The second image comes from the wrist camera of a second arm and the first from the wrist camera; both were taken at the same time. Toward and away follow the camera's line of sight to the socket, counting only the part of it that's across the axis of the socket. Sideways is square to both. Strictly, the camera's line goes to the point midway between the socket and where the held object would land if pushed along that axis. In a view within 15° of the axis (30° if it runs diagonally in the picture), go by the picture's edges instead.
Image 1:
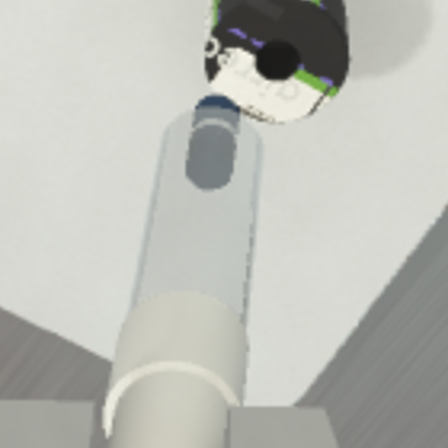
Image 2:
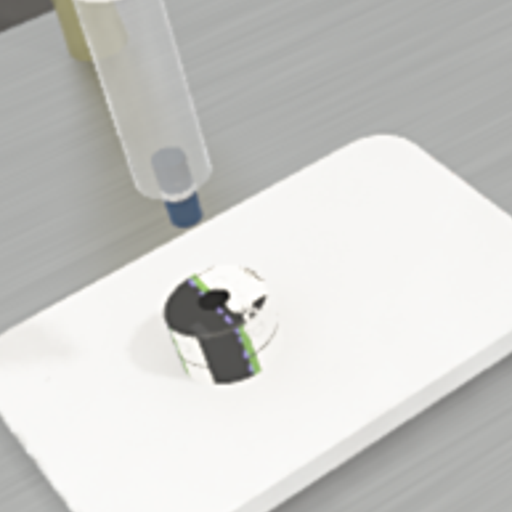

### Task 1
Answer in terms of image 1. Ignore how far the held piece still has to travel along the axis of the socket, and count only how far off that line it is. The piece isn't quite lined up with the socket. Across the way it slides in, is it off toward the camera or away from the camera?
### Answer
toward
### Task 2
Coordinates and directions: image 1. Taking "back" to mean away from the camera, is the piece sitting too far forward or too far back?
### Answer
too far forward
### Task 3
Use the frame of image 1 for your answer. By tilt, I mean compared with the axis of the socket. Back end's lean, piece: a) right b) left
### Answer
b
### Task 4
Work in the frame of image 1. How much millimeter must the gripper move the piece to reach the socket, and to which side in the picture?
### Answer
6.0 mm to the right
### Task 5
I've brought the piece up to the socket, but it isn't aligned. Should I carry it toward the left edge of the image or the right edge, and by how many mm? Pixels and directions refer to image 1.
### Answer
The right edge, 6.0 mm
